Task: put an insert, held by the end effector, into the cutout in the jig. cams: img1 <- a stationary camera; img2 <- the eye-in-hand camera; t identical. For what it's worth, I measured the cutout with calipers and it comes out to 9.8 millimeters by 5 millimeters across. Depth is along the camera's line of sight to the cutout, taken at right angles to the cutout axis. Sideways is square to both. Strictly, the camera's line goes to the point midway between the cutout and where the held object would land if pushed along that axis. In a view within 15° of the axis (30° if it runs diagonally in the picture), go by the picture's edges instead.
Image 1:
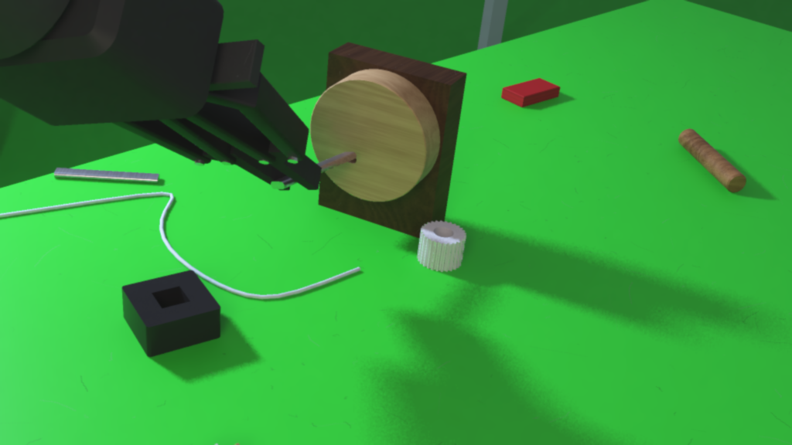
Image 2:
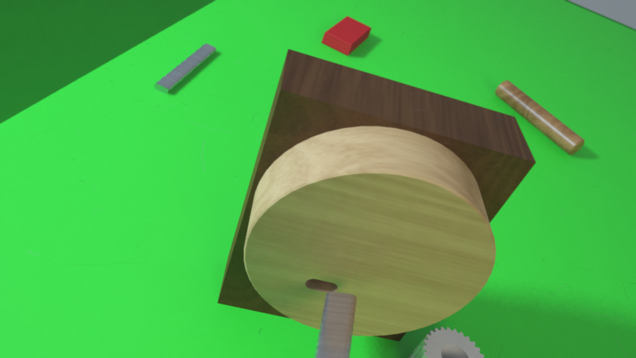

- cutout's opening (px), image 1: [348, 158]
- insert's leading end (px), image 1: [350, 155]
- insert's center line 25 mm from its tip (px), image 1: [321, 167]
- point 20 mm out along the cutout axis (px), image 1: [330, 171]
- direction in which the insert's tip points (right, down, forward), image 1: [0.54, -0.30, 0.78]
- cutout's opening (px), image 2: [321, 285]
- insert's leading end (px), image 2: [341, 297]
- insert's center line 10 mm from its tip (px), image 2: [336, 326]
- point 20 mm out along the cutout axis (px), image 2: [319, 347]
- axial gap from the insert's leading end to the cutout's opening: 7 mm
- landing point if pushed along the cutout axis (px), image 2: [341, 277]
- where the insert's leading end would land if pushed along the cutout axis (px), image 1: [356, 150]

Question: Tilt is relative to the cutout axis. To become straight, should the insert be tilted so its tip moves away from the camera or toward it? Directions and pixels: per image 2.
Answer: It should be tilted so its tip moves toward the camera.

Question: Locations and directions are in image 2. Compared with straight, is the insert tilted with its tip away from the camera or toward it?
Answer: It's tilted with its tip away from the camera.

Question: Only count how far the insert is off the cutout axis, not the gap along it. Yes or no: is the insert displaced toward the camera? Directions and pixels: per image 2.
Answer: Yes

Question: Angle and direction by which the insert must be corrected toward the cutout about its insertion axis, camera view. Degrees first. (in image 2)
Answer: 18° clockwise

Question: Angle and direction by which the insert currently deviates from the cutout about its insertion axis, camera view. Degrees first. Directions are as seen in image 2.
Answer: 18° counterclockwise

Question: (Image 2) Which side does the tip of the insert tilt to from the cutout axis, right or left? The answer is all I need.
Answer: right

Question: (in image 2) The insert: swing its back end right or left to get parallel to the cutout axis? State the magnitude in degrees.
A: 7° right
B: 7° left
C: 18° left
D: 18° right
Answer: A
